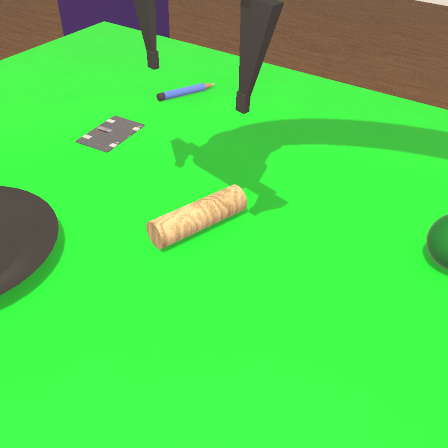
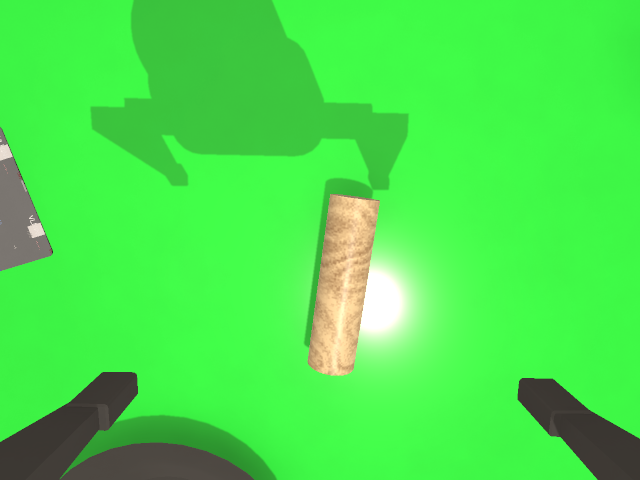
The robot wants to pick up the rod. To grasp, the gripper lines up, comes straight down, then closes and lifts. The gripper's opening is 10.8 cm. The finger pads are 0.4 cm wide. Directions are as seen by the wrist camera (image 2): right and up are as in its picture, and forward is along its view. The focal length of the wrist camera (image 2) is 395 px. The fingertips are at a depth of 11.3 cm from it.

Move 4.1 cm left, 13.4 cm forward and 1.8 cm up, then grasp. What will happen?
A finger hits the rod on the way in.
